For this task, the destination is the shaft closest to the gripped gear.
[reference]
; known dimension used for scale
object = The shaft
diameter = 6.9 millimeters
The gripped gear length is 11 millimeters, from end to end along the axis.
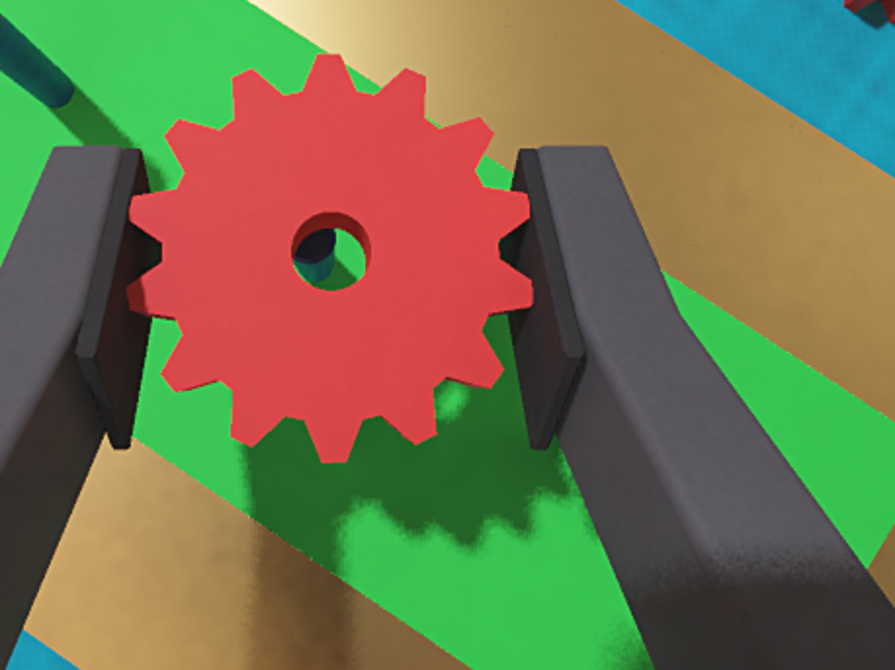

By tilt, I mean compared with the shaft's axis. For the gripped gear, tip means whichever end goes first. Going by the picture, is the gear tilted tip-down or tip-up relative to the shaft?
tip-down
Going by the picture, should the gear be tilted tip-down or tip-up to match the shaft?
tip-up
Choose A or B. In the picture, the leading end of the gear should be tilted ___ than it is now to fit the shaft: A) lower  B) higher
B
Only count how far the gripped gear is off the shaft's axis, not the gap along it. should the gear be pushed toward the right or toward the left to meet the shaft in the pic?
toward the left
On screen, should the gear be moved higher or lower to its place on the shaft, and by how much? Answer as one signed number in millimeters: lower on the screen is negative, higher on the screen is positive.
+3.5 mm
